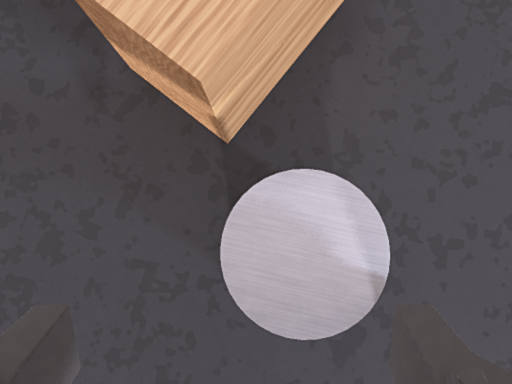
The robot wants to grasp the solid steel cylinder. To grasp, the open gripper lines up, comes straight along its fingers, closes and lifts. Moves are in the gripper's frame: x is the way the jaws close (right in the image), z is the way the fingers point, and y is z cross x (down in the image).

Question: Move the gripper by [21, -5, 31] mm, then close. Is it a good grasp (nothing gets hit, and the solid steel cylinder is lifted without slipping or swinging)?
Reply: Yes.

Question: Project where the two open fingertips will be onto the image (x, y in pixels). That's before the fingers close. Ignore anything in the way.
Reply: [175, 264] and [429, 263]

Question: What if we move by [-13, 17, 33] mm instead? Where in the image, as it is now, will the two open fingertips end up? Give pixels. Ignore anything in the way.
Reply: [88, 315] and [322, 315]

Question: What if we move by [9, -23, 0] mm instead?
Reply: [94, 262] and [436, 260]

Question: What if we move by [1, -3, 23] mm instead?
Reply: [110, 282] and [374, 281]

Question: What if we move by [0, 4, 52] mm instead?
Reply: [137, 258] and [350, 257]

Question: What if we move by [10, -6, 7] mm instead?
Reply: [116, 305] and [421, 305]

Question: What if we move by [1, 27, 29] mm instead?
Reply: [126, 348] and [363, 348]
